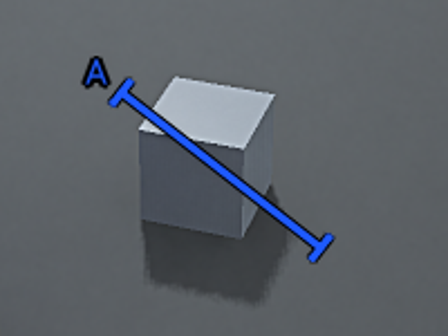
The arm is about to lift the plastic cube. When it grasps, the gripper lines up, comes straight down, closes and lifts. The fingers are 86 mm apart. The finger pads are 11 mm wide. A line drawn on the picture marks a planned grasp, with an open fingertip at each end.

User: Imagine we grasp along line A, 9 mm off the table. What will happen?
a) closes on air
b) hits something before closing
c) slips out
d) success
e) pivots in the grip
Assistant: d
